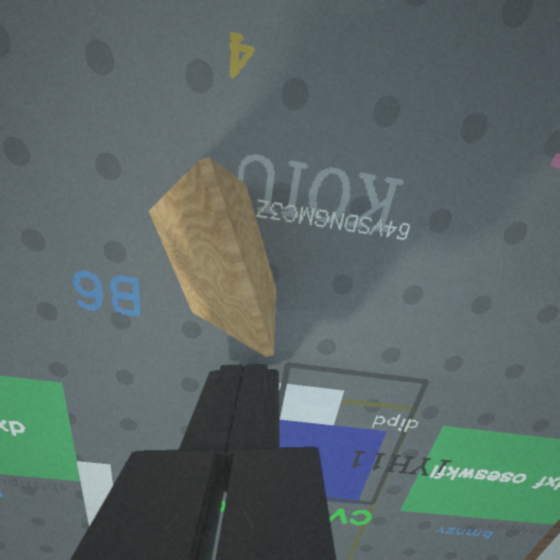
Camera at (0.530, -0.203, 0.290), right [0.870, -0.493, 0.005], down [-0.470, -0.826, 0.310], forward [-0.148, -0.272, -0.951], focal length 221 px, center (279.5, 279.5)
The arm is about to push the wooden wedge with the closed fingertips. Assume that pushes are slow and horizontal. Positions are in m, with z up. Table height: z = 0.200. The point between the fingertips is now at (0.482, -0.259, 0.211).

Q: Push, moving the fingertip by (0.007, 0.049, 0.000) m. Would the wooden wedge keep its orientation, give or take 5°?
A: No

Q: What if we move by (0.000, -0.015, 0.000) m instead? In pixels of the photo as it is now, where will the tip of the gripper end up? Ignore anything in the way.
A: (262, 403)

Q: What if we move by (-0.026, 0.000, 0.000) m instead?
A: (197, 403)

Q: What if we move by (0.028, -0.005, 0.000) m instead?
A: (307, 361)
